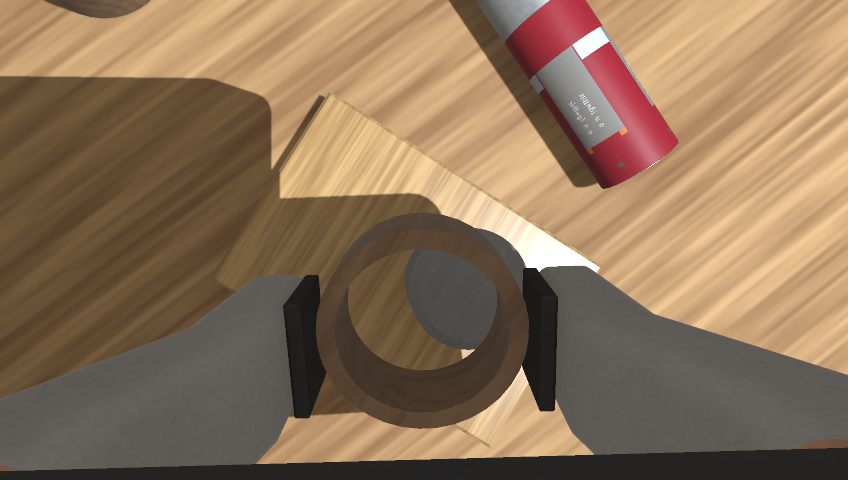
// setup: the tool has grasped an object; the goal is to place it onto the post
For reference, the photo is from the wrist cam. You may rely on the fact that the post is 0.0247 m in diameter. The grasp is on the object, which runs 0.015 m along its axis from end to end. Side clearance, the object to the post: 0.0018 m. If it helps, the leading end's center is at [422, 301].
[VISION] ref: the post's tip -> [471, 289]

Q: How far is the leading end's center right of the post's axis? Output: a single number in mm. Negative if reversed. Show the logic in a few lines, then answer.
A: Leading end at [422, 301], post at [471, 289]
Gap along the axis ≈ 4.1 mm
Pushed straight on, it lands at [421, 299]
Its miss has a component of 50.7 px left
Scale that way ≈ 5.05 px/mm
Offset = 50.7 / 5.05 = 10.0 mm
Answer: -10.0
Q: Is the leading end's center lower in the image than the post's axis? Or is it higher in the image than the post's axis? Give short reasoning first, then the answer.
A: Leading end at [422, 301], post at [471, 289]
Gap along the axis ≈ 4.1 mm
Pushed straight on, it lands at [421, 299]
Its miss has a component of 9.3 px down in the image
Scale that way ≈ 5.07 px/mm
Offset = 9.3 / 5.07 = 1.8 mm
Answer: Lower
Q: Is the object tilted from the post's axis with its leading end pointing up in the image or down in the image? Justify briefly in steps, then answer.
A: Leading end at [422, 301]
10 mm back along its center line: [422, 321]
If it were straight, that would be at [426, 309]
The difference has a component of 13.0 px down in the image
At about 5.86 px/mm, that's 13.0 / 5.86 = 2.2 mm
Its rear end leans asin(2.2 / 10) = 13° that way, so its leading end points up in the image
Answer: Up
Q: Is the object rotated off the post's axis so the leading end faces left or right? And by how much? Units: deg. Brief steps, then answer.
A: Leading end at [422, 301]
10 mm back along its center line: [422, 321]
If it were straight, that would be at [426, 309]
The difference has a component of 4.1 px left
At about 5.86 px/mm, that's 4.1 / 5.86 = 0.7 mm
Its rear end leans asin(0.7 / 10) = 4° that way, so its leading end points right
Answer: Right, 4 degrees
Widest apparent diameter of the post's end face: 104 px
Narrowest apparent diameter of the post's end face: 102 px
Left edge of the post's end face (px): [419, 290]
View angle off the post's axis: 11 degrees
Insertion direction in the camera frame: [-0.07, -0.01, 1.00]
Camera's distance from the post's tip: 10.6 cm
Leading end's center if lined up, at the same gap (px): [475, 291]
